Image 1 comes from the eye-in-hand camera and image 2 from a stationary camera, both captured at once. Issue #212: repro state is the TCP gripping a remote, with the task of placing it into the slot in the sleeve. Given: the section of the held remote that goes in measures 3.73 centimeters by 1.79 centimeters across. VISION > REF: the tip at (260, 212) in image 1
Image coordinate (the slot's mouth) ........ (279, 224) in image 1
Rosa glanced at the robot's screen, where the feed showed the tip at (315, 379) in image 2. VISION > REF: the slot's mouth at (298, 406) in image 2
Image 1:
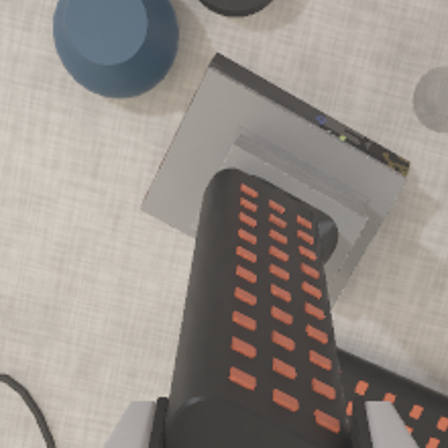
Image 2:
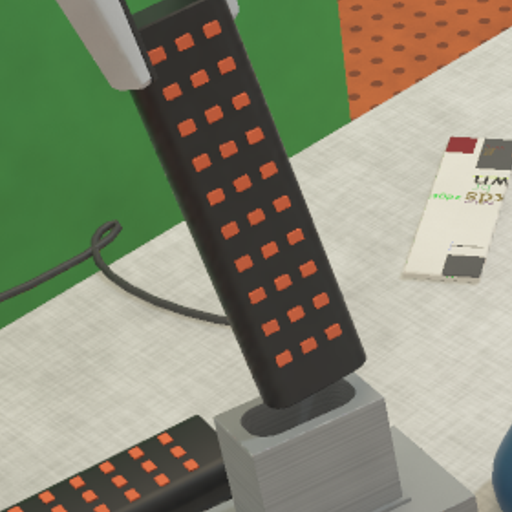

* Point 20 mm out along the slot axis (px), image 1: (277, 235)
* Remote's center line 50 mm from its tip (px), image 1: (260, 277)
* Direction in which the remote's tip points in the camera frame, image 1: [0.00, -0.51, 0.86]
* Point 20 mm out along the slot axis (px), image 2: (287, 356)
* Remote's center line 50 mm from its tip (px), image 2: (262, 250)
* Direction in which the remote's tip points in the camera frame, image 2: [0.30, 0.83, 0.48]
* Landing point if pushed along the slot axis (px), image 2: (319, 399)
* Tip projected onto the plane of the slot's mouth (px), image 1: (261, 208)

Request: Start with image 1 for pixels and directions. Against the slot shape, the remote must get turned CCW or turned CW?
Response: CCW

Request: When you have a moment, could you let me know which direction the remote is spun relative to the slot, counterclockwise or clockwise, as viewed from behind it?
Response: Clockwise

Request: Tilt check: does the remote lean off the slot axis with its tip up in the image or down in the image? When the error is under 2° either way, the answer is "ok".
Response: Up

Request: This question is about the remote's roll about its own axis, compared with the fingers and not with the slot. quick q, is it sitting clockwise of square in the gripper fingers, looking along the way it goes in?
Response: yes

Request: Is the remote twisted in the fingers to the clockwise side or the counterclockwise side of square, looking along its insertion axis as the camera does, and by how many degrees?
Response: the clockwise side, 30 degrees

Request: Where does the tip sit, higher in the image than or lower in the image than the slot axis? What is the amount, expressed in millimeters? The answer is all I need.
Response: Higher, 4.8 mm

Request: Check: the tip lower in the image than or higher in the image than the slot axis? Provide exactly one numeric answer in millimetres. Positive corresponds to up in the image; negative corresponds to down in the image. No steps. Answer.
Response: 4.8

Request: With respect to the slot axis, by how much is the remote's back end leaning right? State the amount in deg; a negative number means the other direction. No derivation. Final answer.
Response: 2

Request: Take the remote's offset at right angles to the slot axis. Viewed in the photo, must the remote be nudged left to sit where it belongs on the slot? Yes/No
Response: No

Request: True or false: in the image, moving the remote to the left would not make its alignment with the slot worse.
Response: False
